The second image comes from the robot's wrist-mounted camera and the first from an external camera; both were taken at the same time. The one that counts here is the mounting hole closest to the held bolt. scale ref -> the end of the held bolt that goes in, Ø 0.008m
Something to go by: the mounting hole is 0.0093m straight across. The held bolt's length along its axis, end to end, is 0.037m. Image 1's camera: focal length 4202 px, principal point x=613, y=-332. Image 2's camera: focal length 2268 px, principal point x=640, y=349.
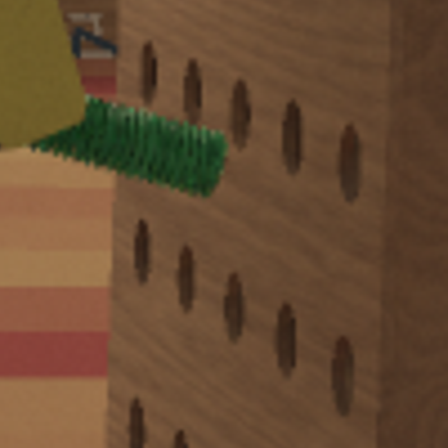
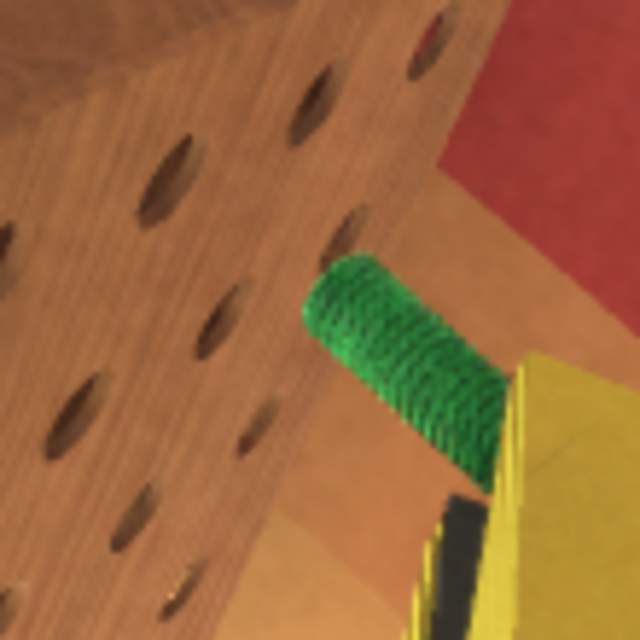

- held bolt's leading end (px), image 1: x=215, y=166
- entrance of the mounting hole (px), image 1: x=350, y=163
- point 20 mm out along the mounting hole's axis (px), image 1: x=180, y=165
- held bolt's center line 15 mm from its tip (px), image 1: x=91, y=131
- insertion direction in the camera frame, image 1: [0.94, 0.03, 0.34]
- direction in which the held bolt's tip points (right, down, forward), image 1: [0.90, 0.30, 0.33]
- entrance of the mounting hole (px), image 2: x=174, y=179
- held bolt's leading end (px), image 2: x=337, y=290
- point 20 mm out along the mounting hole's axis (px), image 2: x=384, y=313
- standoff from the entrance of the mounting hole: 15.8 mm
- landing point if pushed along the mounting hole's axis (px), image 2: x=173, y=185
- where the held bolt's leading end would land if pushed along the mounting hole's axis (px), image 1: x=348, y=165

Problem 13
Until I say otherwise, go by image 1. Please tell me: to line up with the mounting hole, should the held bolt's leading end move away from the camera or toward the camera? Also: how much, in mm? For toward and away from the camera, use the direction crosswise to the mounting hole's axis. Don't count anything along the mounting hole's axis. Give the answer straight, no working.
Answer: toward, 0.7 mm

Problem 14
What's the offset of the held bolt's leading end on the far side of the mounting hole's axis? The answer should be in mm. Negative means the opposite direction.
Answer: +0.7

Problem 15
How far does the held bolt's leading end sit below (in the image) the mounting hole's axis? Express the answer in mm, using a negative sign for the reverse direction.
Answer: +0.2

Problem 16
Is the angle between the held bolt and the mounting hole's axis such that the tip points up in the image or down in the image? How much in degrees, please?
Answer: down, 16 deg

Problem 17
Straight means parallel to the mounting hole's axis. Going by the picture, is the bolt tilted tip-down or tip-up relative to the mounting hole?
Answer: tip-down

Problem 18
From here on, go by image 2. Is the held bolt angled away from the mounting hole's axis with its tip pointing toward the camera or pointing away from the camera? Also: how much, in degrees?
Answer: away, 14 deg

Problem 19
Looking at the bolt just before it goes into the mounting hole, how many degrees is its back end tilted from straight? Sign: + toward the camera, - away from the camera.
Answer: +14°
